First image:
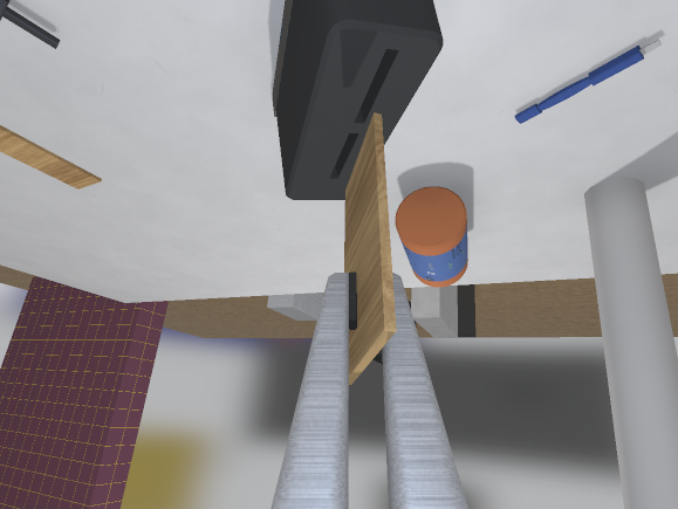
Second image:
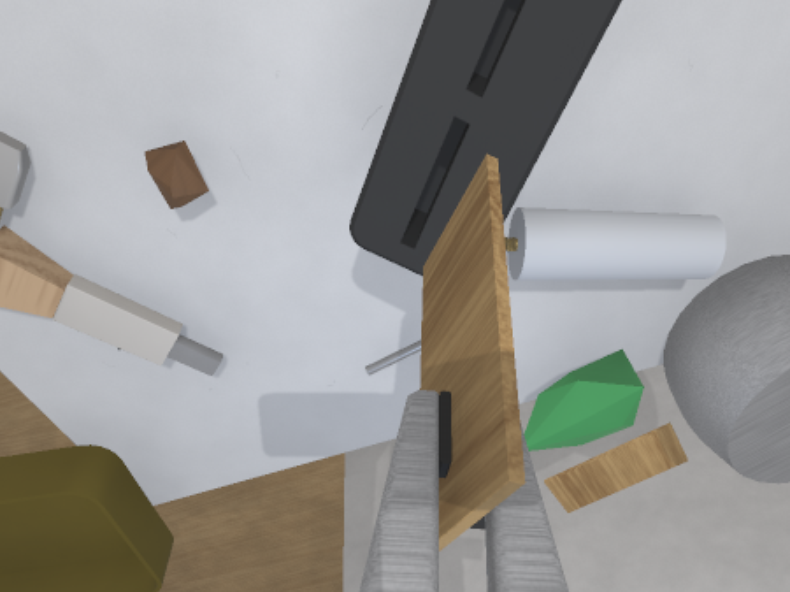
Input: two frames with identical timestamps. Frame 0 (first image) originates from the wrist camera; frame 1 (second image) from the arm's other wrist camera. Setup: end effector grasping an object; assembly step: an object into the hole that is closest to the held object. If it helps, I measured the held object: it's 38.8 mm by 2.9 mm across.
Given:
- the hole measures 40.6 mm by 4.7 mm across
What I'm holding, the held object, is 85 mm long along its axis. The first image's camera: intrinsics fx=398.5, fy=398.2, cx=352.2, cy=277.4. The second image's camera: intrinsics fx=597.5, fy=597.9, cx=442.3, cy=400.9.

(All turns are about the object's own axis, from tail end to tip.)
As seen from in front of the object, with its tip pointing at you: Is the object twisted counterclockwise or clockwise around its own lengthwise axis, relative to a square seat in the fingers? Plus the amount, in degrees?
Counterclockwise, 16°
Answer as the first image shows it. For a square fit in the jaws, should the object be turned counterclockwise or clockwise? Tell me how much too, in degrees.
Counterclockwise, 16°
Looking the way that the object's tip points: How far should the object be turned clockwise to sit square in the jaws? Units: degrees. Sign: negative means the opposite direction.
-16
